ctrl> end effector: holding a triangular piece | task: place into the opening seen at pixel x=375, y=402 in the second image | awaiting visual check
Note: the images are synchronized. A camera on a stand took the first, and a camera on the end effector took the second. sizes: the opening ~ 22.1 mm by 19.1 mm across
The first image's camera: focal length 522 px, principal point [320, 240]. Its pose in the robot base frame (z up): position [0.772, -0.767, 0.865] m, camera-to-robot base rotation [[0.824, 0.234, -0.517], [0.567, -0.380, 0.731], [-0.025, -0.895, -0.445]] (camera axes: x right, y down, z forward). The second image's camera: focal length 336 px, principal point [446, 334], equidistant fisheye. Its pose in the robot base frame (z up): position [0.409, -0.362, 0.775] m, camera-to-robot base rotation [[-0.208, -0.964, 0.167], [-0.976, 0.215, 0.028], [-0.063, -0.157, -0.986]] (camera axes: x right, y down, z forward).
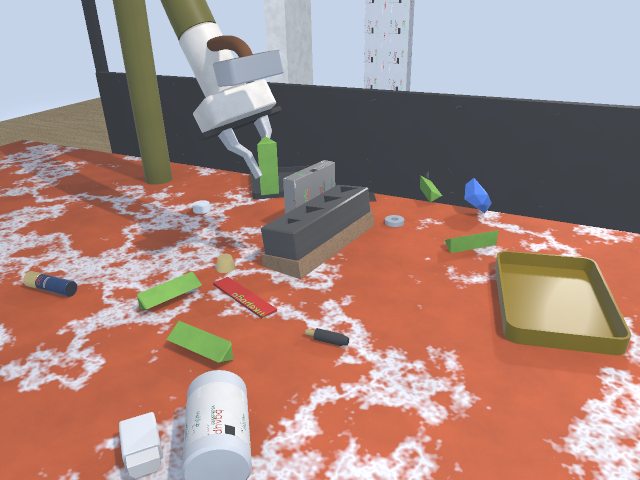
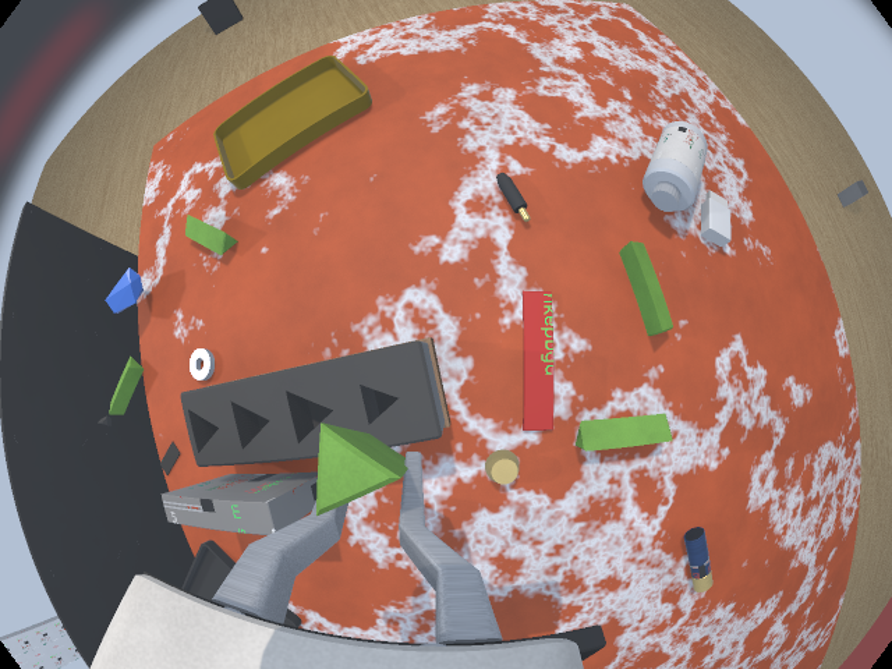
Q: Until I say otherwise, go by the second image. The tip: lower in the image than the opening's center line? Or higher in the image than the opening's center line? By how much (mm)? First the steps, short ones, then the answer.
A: Tip at [383, 460], opening at [375, 402]
Gap along the axis ≈ 37.6 mm
Pushed straight in, it lands at [398, 437]
Its miss has a component of 34.2 px toward the bottom of the picture
Scale that way ≈ 1.87 px/mm
Offset = 34.2 / 1.87 = 18.3 mm
Answer: Lower, 18.3 mm

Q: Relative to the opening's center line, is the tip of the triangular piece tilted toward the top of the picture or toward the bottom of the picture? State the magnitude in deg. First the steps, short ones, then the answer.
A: Tip at [383, 460]
50 mm back along its center line: [360, 468]
If it were straight, that would be at [344, 514]
The difference has a component of 45.0 px toward the top of the picture
At about 3.28 px/mm, that's 45.0 / 3.28 = 13.7 mm
Its tail end leans asin(13.7 / 50) = 16° that way, so its tip points toward the bottom of the picture
Answer: Down, 16°

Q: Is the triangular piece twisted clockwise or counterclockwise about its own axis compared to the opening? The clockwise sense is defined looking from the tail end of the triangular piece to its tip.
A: Clockwise

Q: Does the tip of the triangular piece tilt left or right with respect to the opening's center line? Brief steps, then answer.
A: Tip at [383, 460]
50 mm back along its center line: [360, 468]
If it were straight, that would be at [344, 514]
The difference has a component of 16.9 px right
At about 3.5 px/mm, that's 16.9 / 3.5 = 4.8 mm
Its tail end leans asin(4.8 / 50) = 6° that way, so its tip points left
Answer: Left

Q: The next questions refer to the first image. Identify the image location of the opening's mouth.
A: [291, 221]

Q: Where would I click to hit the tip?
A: [269, 192]

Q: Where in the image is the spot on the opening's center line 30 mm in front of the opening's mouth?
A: [287, 197]

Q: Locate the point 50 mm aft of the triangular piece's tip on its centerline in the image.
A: [267, 155]

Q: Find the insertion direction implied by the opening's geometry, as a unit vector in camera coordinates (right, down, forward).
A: [0.12, 0.92, 0.39]

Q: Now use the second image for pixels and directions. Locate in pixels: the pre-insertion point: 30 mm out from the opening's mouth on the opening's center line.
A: [358, 412]

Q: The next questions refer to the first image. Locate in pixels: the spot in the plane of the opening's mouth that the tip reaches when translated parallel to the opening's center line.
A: [274, 221]
